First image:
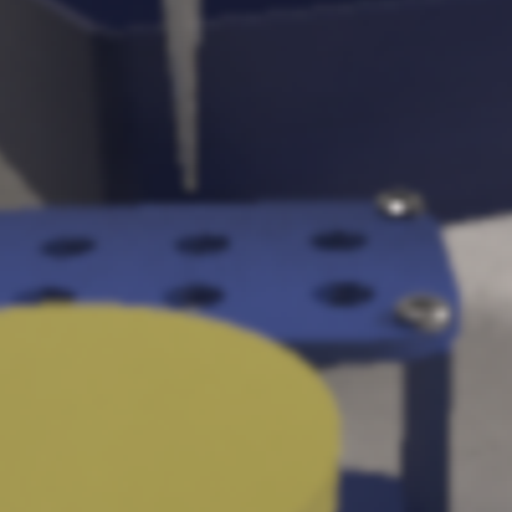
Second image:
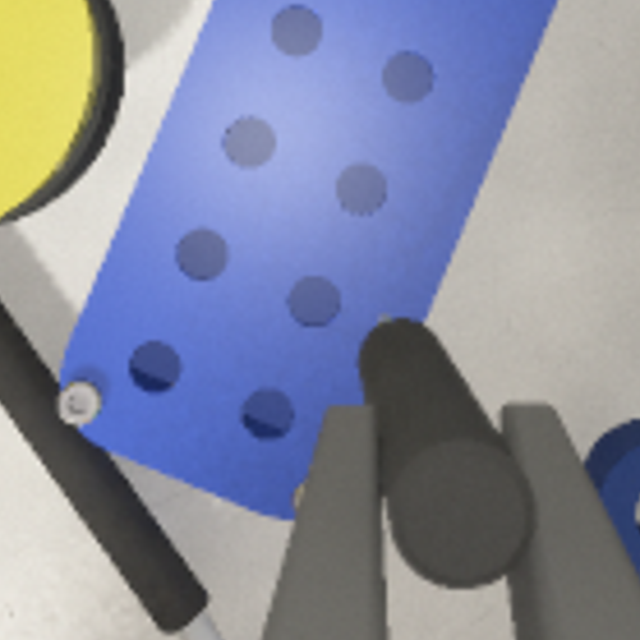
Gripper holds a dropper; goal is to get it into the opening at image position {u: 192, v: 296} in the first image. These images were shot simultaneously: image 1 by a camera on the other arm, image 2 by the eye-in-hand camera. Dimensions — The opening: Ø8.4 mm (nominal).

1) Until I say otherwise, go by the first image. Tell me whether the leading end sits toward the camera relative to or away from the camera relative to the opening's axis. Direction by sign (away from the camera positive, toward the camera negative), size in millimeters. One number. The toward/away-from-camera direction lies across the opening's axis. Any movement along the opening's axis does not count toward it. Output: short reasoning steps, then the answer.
Leading end at (190, 187), opening at (192, 296)
Gap along the axis ≈ 5.0 mm
Pushed straight in, it lands at (191, 219)
Its miss has a component of 76.9 px away from the camera
Scale that way ≈ 2.55 px/mm
Offset = 76.9 / 2.55 = 30.2 mm
=> +30.2
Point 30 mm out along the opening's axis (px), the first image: (180, 68)
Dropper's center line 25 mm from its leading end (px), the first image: (181, 19)
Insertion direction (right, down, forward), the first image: [0.03, 0.93, 0.36]
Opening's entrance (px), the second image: (202, 254)
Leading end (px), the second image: (383, 317)
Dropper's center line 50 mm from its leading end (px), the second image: (402, 364)
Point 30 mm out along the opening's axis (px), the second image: (185, 270)
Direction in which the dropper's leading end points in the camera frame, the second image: [-0.03, 0.03, 1.00]
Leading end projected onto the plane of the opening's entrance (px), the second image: (382, 314)
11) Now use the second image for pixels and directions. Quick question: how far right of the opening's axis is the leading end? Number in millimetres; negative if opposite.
+28.7
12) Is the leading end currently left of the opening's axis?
No
